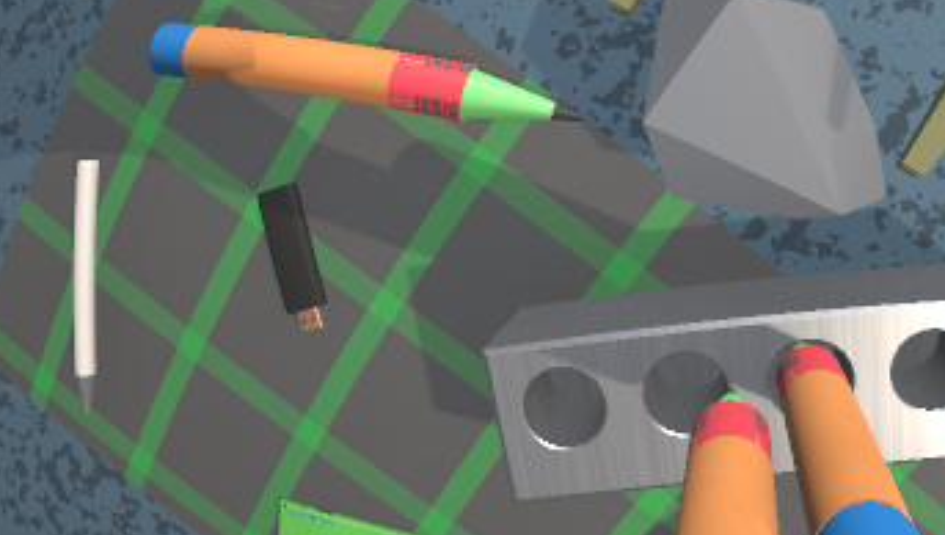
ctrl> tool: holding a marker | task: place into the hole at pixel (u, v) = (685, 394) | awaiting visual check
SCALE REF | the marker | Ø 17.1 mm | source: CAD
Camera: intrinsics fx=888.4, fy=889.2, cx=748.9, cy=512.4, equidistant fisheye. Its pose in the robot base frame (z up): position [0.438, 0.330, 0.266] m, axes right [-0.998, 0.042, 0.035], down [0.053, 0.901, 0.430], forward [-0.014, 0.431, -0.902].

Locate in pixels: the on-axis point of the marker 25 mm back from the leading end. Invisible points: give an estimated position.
(731, 424)
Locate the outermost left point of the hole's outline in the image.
(643, 394)
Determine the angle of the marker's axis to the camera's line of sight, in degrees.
16.8
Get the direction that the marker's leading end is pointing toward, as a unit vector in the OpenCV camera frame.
[-0.01, -0.42, 0.91]
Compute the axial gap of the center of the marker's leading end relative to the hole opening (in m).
0.001
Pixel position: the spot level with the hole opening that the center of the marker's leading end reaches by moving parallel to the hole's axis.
(732, 390)
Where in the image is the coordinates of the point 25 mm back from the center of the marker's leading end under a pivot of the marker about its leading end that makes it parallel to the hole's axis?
(734, 426)
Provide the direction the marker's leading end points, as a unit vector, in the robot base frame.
[-0.03, 0.02, -1.00]
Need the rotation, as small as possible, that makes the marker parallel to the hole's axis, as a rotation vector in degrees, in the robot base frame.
[-1, -2, 0]
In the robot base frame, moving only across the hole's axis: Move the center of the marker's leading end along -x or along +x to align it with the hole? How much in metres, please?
0.012 m +x
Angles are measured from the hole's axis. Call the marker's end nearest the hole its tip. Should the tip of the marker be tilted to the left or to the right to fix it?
The tip should be tilted to the left.
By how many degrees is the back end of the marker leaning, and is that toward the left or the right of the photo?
1.6°, toward the left.
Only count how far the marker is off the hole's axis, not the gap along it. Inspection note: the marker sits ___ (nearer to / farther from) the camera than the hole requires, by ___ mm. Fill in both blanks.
Nearer to, 1 mm
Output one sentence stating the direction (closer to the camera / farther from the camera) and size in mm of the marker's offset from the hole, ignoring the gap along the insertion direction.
The marker is 1 mm closer to the camera.
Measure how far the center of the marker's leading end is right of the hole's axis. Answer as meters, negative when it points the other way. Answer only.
0.012
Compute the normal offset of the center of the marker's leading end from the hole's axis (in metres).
0.012
